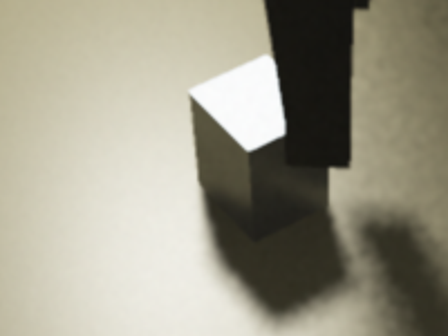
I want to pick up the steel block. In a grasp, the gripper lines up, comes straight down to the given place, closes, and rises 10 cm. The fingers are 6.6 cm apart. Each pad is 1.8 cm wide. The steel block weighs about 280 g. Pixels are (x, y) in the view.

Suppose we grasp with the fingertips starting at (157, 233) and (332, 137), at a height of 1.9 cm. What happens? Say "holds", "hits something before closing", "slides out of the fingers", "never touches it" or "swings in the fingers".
holds
